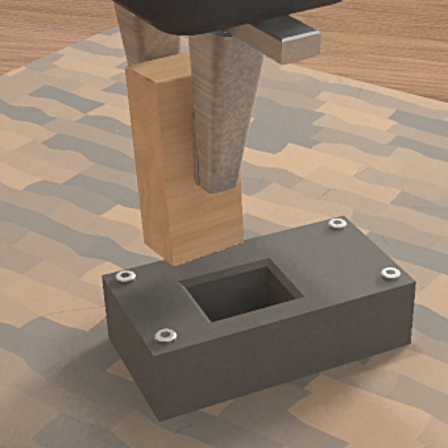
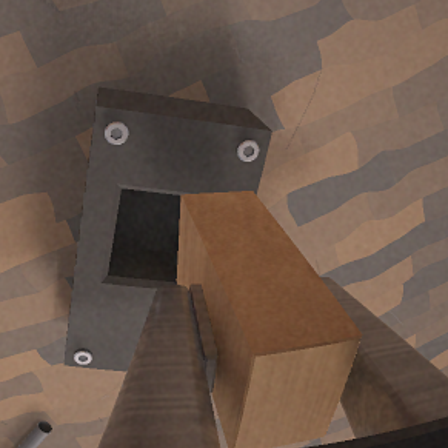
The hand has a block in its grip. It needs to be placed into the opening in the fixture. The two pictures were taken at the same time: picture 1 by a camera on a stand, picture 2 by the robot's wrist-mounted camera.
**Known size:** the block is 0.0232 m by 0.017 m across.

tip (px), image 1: [194, 243]
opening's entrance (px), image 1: [240, 288]
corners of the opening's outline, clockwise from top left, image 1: [184, 282], [266, 261], [297, 295], [212, 318]
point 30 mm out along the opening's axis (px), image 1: [238, 197]
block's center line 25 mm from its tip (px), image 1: [187, 163]
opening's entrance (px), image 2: [152, 241]
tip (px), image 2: [213, 236]
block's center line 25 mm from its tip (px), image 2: [244, 298]
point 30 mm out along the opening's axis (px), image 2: [164, 311]
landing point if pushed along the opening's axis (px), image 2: [205, 216]
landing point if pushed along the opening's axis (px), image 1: [195, 275]

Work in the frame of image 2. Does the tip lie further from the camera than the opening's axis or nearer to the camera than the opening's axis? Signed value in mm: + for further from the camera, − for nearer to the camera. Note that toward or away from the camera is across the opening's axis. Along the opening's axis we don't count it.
-2.9

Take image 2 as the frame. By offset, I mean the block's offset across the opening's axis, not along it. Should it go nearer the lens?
No

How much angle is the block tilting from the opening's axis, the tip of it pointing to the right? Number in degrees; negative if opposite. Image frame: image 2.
-3

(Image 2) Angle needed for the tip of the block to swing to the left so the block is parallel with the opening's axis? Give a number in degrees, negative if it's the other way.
-3

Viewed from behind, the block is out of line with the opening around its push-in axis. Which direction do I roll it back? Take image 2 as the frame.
Clockwise

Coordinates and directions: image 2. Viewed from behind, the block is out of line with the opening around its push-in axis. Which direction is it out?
Counterclockwise

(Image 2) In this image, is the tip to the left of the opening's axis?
no

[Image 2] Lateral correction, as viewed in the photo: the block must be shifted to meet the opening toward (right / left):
Left

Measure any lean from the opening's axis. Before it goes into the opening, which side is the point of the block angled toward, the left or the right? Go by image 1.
It's angled toward the right.

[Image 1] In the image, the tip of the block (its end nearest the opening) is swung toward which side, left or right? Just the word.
right
